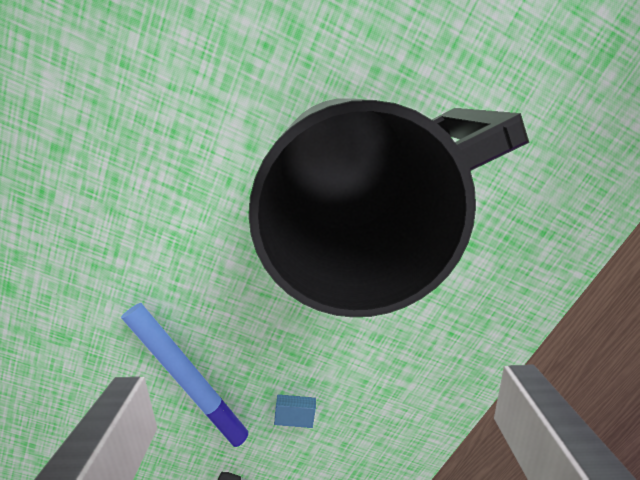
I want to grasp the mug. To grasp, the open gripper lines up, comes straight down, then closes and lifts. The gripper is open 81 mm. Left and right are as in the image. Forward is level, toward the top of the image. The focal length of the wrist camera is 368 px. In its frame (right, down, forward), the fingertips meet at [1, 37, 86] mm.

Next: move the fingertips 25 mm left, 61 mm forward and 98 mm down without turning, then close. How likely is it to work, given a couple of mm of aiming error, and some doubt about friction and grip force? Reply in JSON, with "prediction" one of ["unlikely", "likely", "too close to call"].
{"prediction": "unlikely"}

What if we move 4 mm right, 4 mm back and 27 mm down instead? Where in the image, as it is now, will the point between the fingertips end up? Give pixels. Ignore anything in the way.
[335, 339]

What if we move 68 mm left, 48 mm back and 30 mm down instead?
[130, 440]

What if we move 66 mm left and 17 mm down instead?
[84, 352]

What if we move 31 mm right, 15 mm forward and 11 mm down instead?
[447, 317]

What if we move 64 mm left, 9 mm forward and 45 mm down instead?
[133, 275]

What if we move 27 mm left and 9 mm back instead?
[214, 428]

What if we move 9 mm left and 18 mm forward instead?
[285, 333]
